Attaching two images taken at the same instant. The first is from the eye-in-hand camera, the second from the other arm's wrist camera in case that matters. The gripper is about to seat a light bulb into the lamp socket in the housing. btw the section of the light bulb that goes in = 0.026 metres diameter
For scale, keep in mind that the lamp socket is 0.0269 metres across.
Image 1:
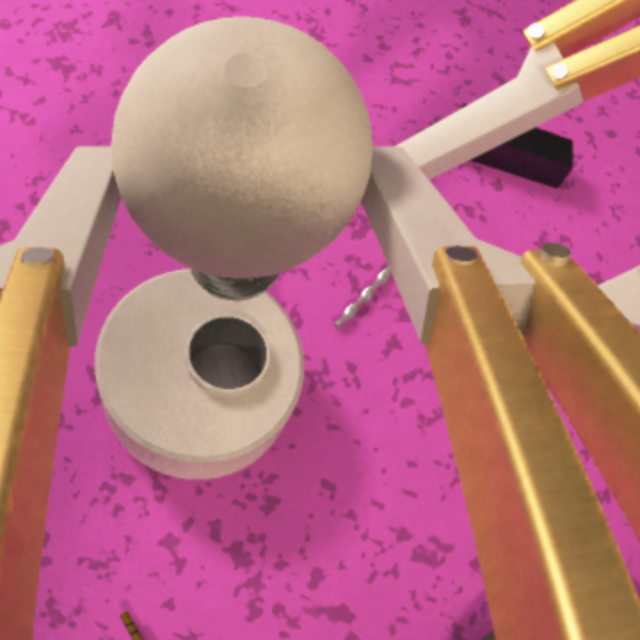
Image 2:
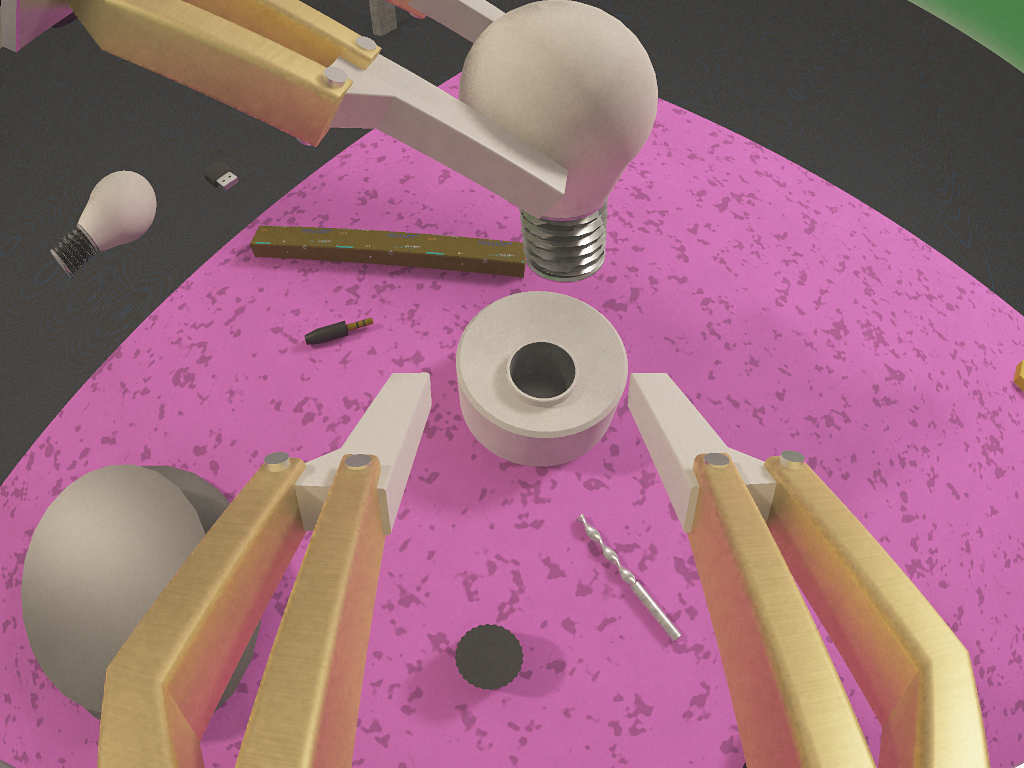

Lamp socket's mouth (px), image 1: [228, 352]
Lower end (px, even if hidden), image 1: [235, 256]
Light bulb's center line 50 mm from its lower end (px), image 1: [241, 163]
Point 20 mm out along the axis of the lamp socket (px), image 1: [233, 329]
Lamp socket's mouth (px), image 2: [542, 369]
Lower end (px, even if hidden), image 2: [565, 256]
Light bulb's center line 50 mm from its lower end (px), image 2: [559, 116]
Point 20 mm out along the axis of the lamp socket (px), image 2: [546, 341]
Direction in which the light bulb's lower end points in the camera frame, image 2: [0.09, 0.56, 0.82]
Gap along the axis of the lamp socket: 64 mm
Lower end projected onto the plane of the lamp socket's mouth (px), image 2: [548, 363]
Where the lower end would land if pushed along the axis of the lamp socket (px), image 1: [218, 346]

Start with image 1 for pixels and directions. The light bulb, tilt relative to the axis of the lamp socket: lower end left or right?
Right

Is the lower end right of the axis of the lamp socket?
No

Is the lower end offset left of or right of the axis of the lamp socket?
Left

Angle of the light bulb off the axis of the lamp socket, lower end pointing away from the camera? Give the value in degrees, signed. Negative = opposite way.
8

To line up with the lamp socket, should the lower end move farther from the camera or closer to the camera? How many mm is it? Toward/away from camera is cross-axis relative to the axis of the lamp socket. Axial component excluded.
Closer, 1 mm

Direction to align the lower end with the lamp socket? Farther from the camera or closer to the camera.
Closer
